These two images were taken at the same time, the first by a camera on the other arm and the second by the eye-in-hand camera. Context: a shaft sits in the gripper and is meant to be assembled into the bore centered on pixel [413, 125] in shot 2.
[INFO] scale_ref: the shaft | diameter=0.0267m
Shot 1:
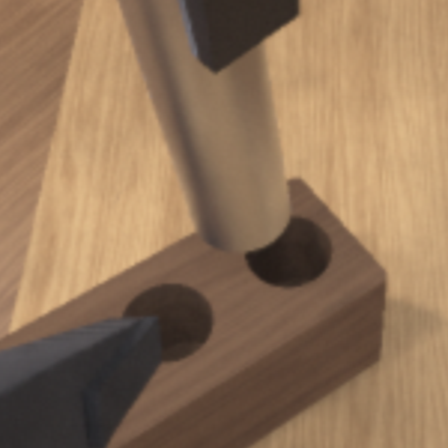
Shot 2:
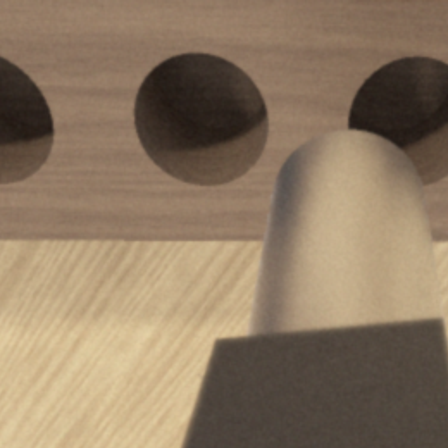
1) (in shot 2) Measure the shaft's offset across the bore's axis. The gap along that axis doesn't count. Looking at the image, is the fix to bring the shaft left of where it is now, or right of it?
The fix is to bring it right.
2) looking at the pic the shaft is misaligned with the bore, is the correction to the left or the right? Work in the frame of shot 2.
to the right
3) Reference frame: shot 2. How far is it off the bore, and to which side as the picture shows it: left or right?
15.2 mm to the left
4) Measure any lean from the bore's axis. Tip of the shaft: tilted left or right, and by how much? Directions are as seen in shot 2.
Right by 3.0°
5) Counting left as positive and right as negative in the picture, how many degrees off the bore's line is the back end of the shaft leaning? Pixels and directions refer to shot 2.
3.0°
